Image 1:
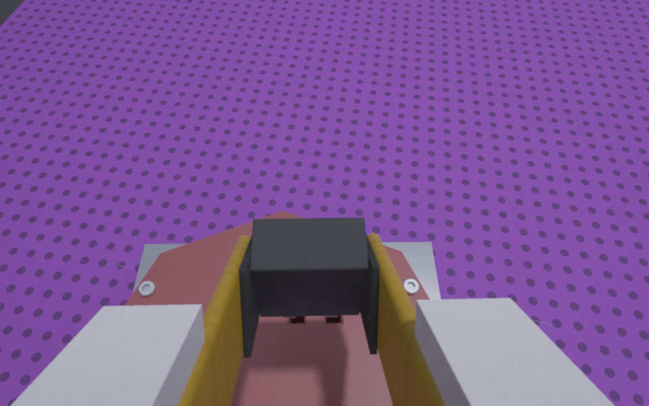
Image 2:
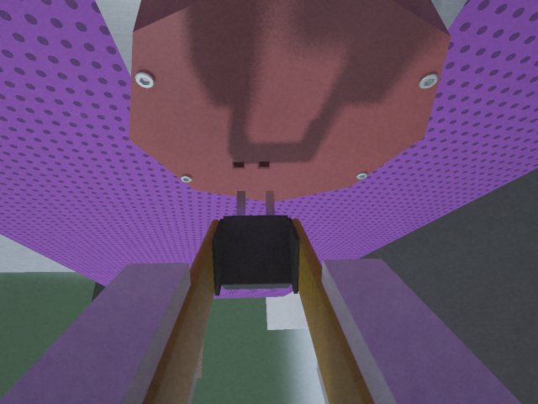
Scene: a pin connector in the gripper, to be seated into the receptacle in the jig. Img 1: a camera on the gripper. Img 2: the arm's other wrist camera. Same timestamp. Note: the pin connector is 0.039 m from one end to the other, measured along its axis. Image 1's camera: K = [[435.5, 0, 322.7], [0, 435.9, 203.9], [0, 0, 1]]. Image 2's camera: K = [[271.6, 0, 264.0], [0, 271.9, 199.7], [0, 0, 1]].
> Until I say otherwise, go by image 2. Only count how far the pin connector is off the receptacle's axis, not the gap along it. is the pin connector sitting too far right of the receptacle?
yes
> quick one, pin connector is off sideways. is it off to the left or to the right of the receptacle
to the right
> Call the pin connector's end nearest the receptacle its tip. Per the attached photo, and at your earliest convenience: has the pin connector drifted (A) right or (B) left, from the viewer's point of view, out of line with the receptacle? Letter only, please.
A
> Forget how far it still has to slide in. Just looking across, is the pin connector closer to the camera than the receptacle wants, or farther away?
closer
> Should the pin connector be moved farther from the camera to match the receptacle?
Yes
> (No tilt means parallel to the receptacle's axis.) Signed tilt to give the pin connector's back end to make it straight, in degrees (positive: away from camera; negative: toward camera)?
-2°
